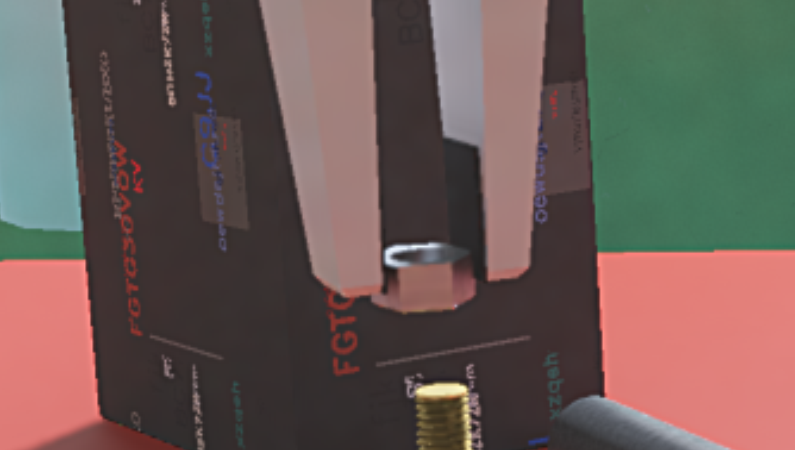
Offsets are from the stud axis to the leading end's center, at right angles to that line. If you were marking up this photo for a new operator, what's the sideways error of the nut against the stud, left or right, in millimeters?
Left, 1.2 mm

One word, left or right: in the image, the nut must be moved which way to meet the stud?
right

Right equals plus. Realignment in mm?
1.2 mm

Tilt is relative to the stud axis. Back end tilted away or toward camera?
toward

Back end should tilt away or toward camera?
away

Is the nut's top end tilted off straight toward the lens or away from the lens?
Toward the lens, 3.6 degrees.

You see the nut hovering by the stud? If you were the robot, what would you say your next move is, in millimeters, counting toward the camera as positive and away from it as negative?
-4.7 mm
